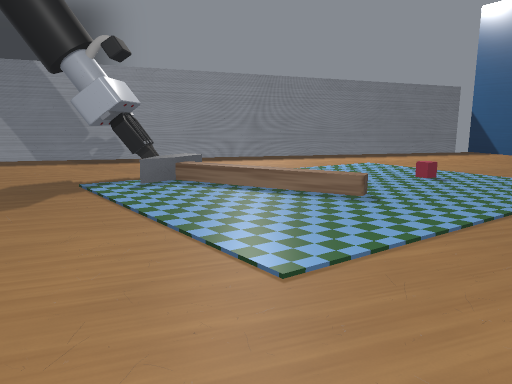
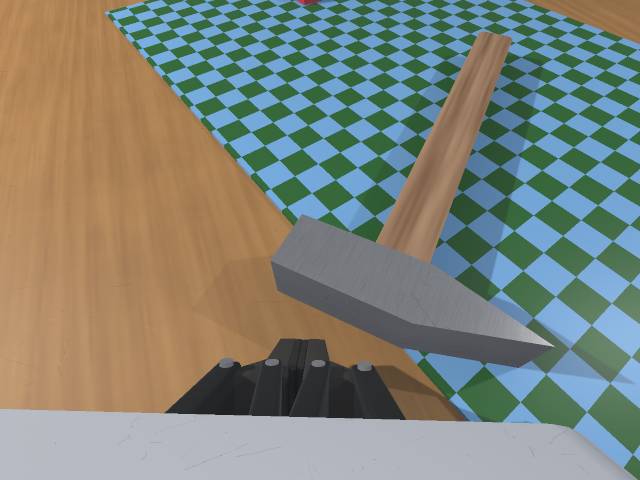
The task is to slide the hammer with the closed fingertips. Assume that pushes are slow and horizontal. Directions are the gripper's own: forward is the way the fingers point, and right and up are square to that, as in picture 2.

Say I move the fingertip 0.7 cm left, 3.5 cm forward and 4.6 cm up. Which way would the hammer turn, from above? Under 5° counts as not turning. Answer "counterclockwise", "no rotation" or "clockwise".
clockwise

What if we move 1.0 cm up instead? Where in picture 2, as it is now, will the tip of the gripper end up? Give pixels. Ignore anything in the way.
(302, 336)

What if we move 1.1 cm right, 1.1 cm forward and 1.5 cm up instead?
(327, 318)

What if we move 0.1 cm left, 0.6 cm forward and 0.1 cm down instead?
(301, 356)
